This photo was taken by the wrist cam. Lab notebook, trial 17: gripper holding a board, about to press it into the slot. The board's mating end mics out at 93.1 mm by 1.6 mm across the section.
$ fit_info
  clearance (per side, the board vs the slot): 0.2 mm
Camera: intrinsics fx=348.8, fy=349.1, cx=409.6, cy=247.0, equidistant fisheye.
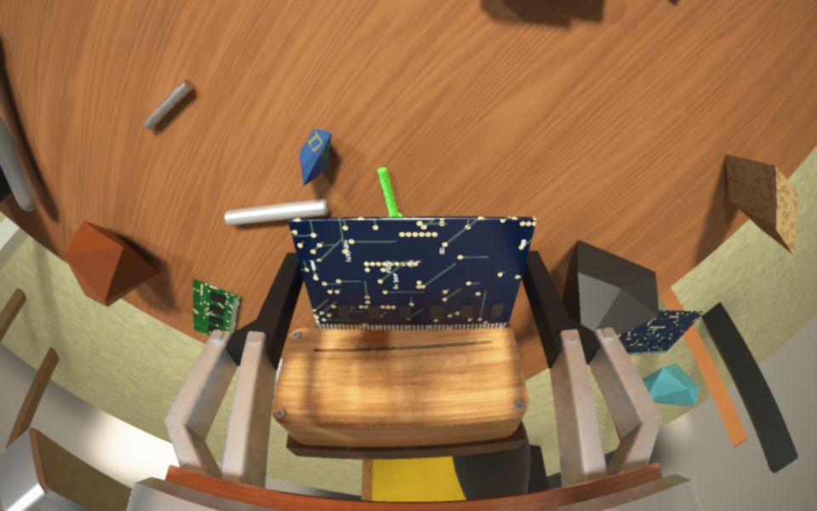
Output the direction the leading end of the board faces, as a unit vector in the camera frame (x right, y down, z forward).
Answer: [0.01, 0.78, 0.62]
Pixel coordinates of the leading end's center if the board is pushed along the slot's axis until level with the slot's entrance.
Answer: (414, 346)
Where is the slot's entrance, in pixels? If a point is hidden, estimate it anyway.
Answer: (402, 347)
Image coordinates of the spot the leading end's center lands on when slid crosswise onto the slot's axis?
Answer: (399, 329)
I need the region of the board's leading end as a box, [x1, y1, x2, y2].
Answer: [323, 325, 502, 329]
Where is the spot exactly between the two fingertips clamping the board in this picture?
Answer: (412, 261)
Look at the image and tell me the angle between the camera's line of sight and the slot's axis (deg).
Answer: 33
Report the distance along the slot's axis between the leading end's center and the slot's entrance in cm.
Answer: 1.54 cm
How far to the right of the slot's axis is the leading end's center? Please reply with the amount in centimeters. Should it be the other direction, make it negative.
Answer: 0.65
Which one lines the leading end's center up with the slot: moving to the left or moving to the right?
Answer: left
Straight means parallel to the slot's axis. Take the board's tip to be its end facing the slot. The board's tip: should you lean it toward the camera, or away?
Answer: away
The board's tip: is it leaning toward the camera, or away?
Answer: toward
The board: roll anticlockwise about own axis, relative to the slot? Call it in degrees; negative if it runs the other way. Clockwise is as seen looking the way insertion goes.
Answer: -1
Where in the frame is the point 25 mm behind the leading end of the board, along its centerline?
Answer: (412, 293)
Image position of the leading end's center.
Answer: (412, 329)
